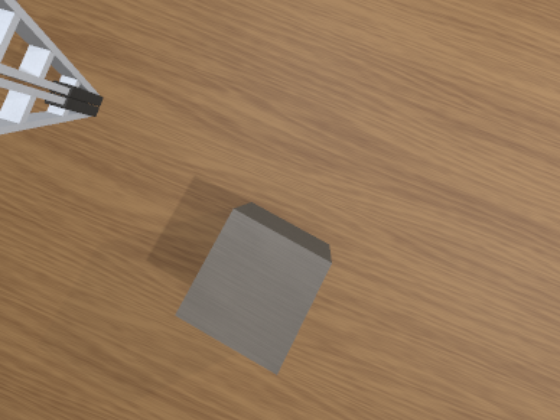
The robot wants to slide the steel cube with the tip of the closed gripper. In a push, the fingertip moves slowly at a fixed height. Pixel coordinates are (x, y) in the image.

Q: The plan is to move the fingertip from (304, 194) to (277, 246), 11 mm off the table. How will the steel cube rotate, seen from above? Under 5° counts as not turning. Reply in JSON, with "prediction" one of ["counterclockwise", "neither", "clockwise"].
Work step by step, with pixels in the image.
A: In the image, it goes mostly down.
The center of mass is at (262, 275). Projected to the push's height, it's at (266, 268).
The push's line passes through the center of mass.
Pushing down, through the center of mass, slides it with almost no turn.
Answer: {"prediction": "neither"}
